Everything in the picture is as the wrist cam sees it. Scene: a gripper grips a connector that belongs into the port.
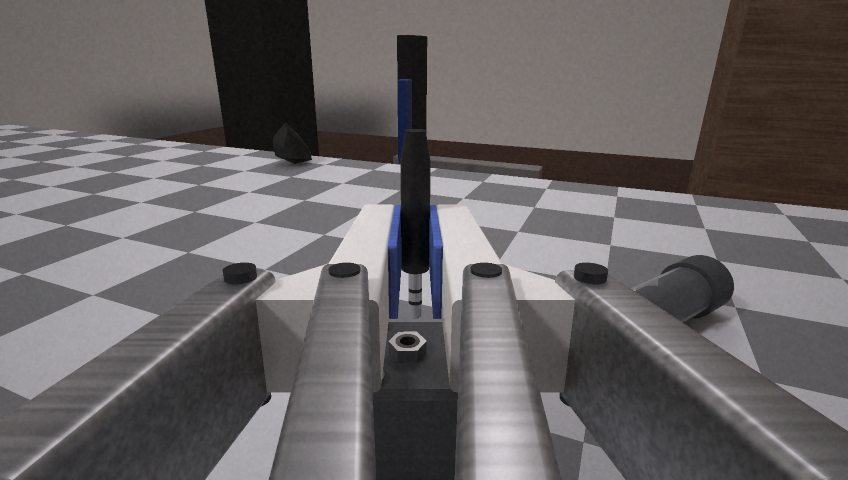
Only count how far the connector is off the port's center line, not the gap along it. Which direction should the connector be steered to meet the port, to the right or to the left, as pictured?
It should be steered to the left.
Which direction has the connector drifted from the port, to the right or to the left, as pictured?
It has drifted to the right.
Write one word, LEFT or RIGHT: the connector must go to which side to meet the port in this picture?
LEFT
